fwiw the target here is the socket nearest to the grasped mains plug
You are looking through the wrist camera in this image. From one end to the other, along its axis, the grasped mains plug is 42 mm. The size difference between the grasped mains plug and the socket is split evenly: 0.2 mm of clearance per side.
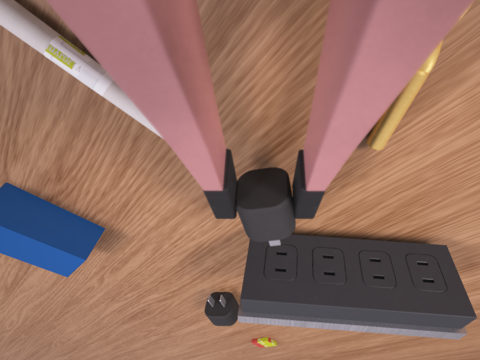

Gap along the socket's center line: 31.3 mm
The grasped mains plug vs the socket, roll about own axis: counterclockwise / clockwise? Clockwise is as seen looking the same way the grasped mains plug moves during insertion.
Counterclockwise
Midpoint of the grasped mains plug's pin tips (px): (275, 236)
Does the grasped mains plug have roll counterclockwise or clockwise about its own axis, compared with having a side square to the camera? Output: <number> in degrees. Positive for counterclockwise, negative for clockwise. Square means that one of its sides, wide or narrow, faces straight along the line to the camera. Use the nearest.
-11
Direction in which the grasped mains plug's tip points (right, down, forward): [0.16, 0.69, 0.70]
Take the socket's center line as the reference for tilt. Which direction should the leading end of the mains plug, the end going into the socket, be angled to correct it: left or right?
left
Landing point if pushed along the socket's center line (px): (274, 262)
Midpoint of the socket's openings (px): (281, 261)
